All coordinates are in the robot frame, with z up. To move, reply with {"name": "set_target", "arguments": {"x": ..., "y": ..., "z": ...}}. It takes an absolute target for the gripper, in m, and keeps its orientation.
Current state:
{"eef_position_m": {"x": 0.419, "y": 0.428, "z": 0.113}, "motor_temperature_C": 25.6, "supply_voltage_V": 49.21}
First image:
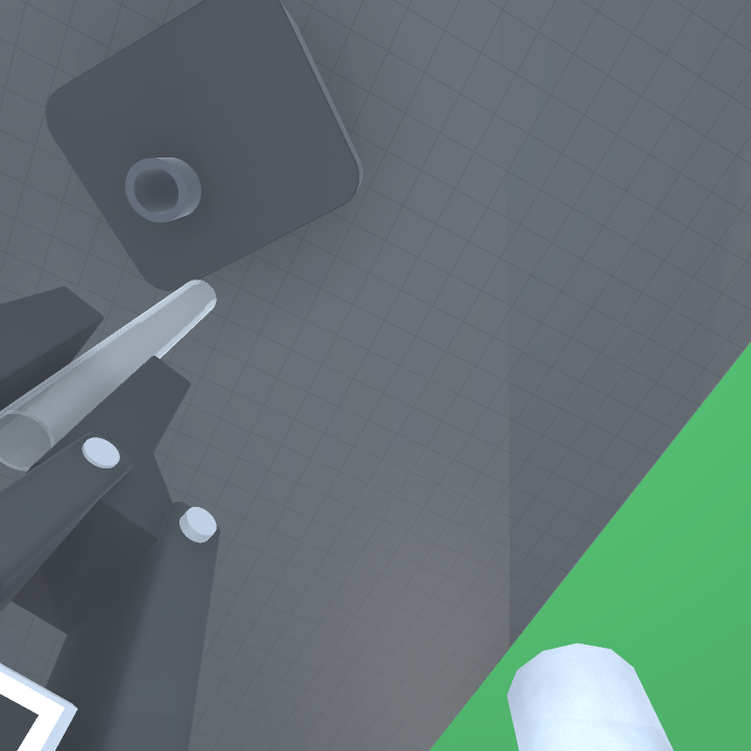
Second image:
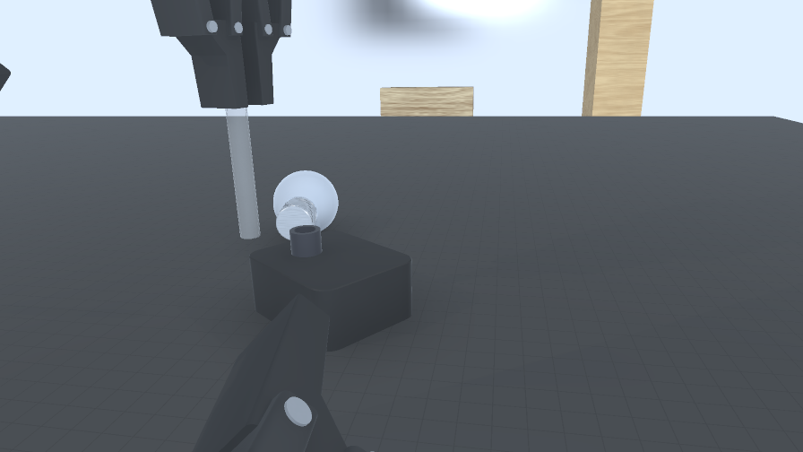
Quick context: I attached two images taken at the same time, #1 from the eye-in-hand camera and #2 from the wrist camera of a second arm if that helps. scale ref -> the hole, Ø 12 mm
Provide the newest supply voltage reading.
49.21 V
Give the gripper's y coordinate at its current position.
0.428
